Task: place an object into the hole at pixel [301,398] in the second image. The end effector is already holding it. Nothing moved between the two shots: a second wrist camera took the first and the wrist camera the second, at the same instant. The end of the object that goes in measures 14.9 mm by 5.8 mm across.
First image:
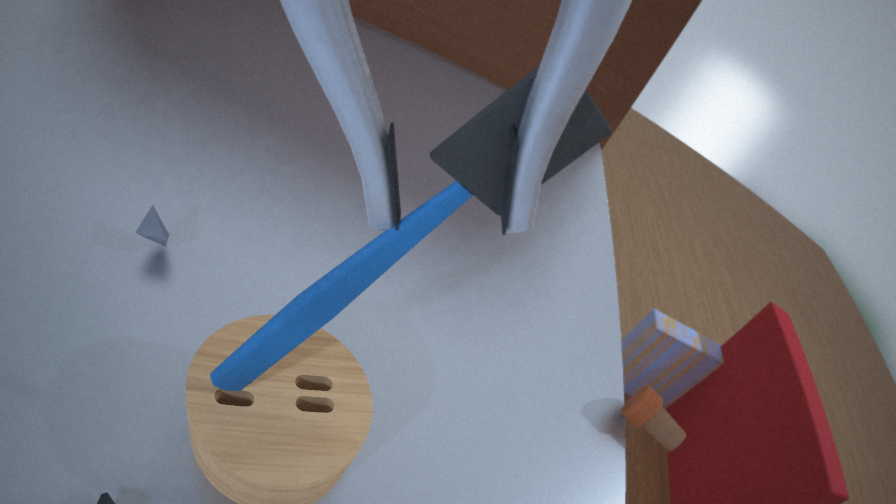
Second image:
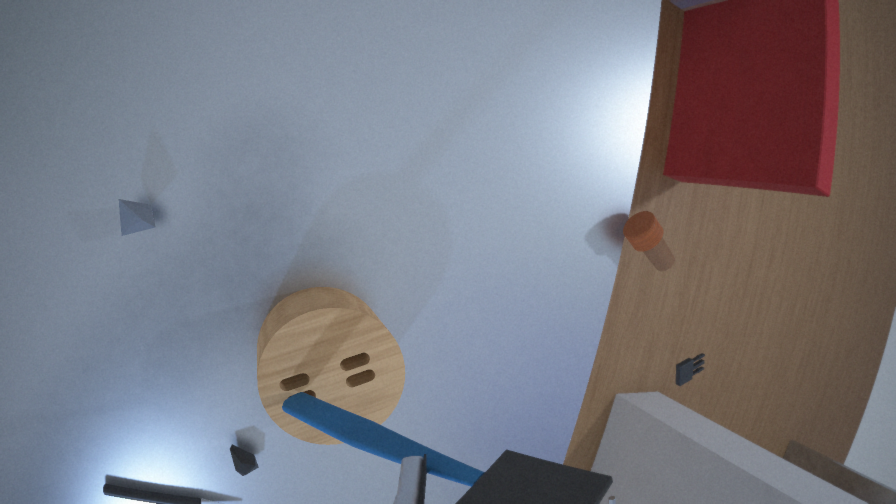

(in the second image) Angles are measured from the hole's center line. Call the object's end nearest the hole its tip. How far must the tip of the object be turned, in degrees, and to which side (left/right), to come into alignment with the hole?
26 degrees, right
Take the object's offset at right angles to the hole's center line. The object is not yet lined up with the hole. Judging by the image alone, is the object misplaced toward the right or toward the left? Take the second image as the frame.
Toward the left
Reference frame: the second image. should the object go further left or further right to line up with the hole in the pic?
further right
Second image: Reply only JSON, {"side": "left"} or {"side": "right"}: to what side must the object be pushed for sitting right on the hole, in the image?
{"side": "right"}
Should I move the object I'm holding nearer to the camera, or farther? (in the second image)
I should move it farther.
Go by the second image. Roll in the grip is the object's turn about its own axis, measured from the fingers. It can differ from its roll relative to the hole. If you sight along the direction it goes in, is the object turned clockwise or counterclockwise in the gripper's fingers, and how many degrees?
Counterclockwise, 22 degrees
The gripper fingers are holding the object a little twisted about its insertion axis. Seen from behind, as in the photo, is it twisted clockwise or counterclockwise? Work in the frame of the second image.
Counterclockwise
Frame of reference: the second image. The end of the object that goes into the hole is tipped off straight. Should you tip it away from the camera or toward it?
toward
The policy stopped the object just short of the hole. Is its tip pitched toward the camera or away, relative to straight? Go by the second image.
Its tip is pitched away from the camera.
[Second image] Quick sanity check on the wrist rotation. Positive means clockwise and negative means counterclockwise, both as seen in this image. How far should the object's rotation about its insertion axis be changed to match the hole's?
3°
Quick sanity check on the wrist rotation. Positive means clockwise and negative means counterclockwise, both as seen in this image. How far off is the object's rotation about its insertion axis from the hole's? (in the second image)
-3°
